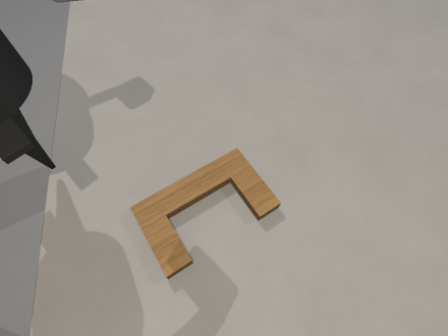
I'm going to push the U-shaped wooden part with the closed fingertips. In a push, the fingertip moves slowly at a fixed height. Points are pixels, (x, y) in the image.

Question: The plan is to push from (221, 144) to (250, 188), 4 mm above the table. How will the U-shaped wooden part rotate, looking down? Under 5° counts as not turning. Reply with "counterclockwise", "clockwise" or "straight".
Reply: clockwise
